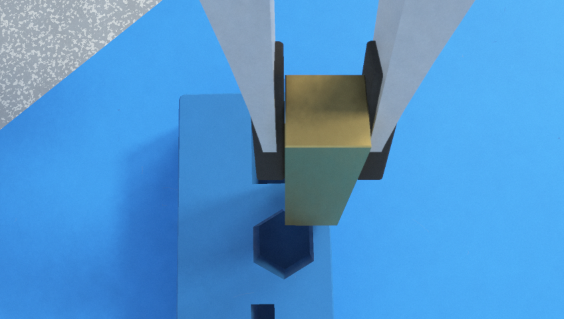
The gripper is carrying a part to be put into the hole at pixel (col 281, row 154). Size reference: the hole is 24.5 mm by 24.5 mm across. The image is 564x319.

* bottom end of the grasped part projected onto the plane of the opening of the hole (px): (309, 201)

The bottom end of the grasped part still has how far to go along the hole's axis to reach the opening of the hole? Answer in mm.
Hard to tell from nearly end-on: about 0 to 12 mm. A side view would help.
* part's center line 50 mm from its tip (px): (320, 146)
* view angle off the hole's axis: 9°

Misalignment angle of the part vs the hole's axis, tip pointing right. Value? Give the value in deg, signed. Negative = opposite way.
-1

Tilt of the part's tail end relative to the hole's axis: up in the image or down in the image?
up
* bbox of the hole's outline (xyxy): [251, 124, 311, 184]
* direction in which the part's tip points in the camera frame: [0.01, 0.40, 0.92]

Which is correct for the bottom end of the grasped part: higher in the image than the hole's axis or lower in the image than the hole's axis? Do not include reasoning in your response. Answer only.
lower

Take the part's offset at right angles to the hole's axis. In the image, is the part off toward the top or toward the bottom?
Bottom
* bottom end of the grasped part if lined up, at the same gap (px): (280, 151)
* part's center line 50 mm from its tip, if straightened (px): (319, 192)
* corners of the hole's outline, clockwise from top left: (251, 125), (309, 124), (311, 182), (252, 184)
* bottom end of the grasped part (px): (310, 200)
